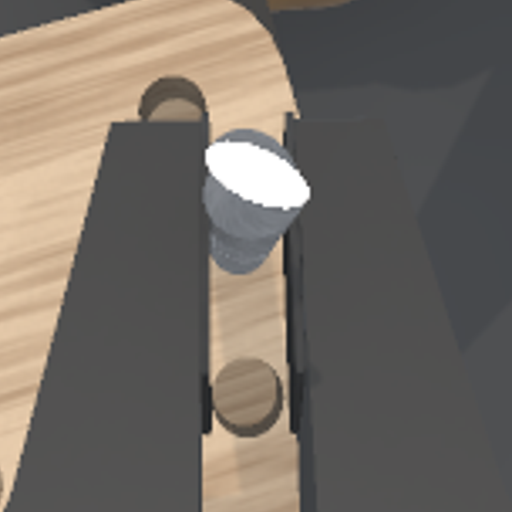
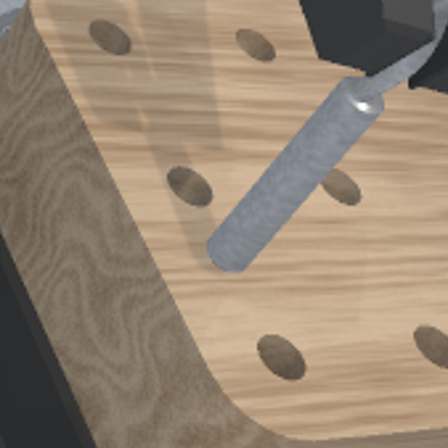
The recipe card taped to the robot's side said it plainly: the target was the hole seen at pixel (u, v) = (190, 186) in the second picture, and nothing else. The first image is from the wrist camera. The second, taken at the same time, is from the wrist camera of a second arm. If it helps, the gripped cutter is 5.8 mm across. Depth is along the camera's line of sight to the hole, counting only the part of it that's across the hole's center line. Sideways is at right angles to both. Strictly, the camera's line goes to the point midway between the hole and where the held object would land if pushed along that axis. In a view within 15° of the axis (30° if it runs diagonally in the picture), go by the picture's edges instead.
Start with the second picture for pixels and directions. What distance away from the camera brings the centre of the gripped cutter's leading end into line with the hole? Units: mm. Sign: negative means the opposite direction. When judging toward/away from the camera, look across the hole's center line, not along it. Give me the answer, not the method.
10.0

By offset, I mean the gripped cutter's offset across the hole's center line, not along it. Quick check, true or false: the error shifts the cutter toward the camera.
True

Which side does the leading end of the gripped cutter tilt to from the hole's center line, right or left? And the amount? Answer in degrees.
0 degrees

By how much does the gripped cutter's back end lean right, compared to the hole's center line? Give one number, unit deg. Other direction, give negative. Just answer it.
0
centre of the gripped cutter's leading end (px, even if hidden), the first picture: [239, 242]
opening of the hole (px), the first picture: [247, 397]
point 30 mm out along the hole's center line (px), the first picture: [255, 415]
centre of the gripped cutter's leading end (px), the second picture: [224, 256]
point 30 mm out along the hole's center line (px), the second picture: [315, 29]
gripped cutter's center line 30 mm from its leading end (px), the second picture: [359, 98]
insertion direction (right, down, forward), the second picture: [-0.41, 0.67, 0.62]
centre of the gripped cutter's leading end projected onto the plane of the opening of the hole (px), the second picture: [215, 267]
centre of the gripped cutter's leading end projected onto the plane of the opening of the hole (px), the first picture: [239, 243]

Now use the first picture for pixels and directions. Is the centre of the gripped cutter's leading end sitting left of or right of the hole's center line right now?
left

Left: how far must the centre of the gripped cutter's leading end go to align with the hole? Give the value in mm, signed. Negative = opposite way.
-0.8
